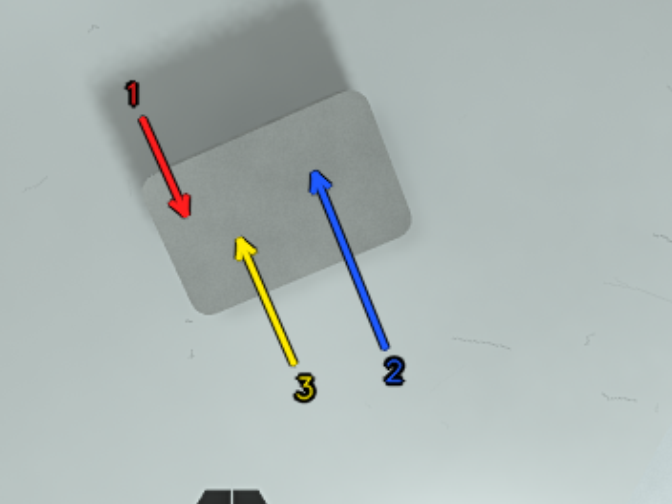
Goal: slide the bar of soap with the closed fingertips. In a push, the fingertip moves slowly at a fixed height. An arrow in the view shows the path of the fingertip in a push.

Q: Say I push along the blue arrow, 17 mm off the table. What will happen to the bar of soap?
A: It slides, and turns counterclockwise by about 35° (seen from above).
